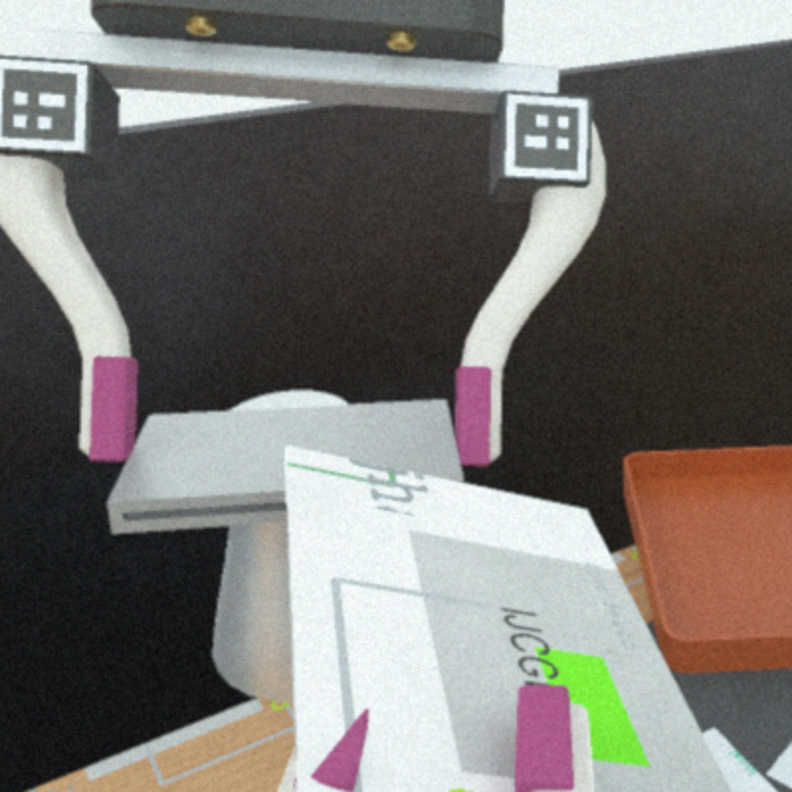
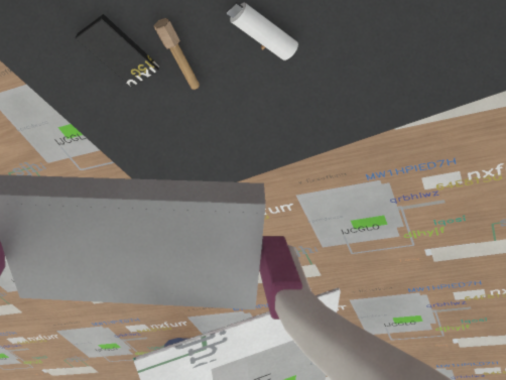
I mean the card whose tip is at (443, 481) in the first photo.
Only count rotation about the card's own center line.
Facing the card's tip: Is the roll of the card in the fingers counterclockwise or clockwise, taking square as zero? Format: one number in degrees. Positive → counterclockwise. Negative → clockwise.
21

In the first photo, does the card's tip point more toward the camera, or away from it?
away

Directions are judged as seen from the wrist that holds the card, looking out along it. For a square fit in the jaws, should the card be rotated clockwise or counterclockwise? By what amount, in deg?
counterclockwise, 21 degrees

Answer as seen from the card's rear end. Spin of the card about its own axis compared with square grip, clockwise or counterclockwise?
clockwise

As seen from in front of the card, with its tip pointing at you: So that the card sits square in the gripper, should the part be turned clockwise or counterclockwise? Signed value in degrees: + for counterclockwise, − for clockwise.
-21
